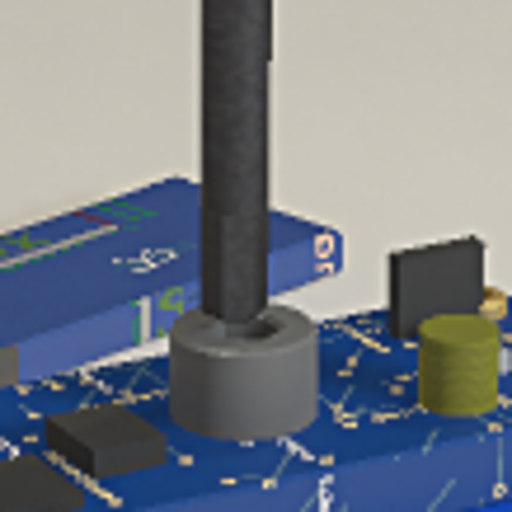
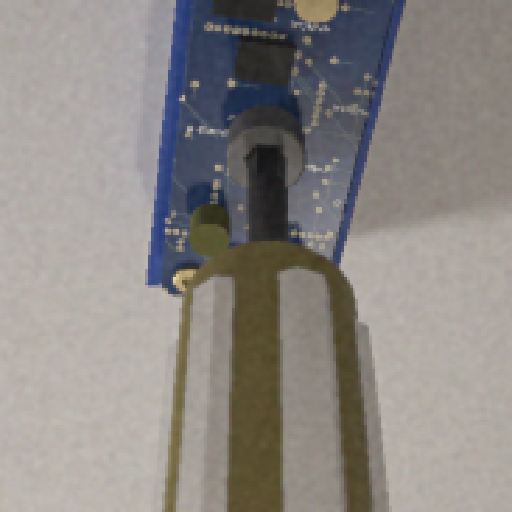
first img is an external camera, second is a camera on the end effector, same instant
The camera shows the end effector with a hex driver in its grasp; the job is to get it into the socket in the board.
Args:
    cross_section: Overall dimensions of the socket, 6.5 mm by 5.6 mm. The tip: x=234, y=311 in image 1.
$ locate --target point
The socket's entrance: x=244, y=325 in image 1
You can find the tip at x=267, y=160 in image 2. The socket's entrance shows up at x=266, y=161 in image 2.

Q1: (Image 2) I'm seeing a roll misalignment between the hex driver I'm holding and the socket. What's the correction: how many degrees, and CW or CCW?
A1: 10° CW
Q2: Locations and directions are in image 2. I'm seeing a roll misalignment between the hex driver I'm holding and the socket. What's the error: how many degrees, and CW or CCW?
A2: 10° CCW
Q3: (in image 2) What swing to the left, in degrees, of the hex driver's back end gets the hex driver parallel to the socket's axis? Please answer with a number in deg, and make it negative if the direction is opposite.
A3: 0
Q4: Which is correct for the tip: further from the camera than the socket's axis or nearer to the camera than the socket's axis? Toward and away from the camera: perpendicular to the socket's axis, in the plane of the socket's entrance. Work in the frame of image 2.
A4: Nearer
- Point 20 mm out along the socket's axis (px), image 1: x=245, y=109
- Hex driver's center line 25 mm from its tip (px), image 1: x=236, y=39
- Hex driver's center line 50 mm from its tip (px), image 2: x=269, y=349
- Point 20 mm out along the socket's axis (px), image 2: x=267, y=223
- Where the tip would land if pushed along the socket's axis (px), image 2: x=267, y=156
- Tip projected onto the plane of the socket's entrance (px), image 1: x=234, y=327
